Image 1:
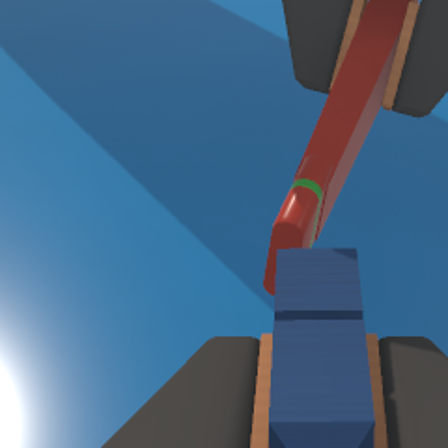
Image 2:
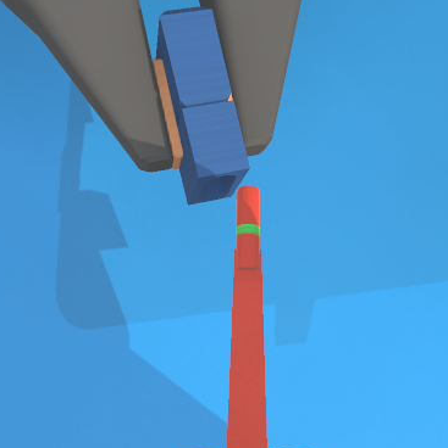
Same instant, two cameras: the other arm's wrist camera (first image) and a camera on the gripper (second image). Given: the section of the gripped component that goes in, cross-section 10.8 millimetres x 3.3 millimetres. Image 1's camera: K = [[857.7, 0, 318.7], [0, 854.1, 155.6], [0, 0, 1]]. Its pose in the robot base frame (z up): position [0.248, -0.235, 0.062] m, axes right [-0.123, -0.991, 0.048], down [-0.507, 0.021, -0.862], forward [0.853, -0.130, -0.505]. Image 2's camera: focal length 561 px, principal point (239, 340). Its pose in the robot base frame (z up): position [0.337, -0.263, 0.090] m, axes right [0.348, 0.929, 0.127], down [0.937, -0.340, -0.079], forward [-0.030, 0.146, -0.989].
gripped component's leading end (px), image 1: (282, 261)
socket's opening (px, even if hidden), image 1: (316, 313)
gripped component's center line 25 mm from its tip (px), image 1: (340, 131)
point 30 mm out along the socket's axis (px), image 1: (313, 173)
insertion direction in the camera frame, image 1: [0.02, 0.44, -0.90]
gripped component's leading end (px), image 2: (248, 200)
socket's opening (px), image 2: (216, 188)
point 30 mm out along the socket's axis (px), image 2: (262, 378)
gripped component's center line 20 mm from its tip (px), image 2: (247, 334)
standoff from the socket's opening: 3.6 mm
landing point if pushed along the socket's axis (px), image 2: (242, 176)
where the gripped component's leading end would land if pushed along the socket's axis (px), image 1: (281, 281)
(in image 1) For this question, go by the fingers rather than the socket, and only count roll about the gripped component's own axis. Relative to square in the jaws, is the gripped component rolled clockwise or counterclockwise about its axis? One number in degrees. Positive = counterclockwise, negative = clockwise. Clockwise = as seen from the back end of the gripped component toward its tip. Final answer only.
0
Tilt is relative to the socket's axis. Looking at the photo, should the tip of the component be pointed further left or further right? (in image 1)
It should be pointed further right.
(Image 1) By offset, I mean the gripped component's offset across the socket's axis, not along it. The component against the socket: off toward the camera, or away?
toward the camera
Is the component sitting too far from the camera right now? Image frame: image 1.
No
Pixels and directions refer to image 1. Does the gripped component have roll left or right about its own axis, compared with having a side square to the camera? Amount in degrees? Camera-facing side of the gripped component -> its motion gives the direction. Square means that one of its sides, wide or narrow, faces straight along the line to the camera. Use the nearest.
10° left
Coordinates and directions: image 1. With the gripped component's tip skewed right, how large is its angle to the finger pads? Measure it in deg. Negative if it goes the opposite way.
-2
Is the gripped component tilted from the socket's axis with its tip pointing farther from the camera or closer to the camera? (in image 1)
farther
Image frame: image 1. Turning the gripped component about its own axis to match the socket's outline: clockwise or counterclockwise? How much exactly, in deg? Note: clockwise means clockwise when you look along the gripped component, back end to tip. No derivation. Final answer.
10° clockwise
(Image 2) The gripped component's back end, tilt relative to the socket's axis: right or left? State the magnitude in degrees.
13° left
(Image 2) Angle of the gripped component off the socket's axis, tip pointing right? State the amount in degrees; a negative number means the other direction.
13
